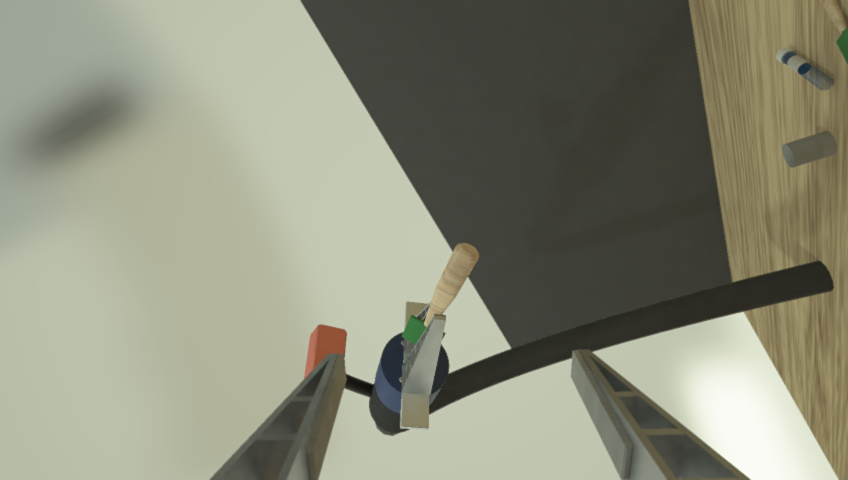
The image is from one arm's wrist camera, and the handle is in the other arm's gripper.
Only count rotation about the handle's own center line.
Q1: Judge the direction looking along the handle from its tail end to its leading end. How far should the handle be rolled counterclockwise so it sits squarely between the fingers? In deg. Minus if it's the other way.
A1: -24
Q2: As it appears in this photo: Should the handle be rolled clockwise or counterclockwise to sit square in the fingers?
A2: counterclockwise
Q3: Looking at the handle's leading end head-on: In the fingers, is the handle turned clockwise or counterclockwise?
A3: clockwise
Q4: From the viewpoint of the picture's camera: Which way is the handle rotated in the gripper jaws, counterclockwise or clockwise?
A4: clockwise
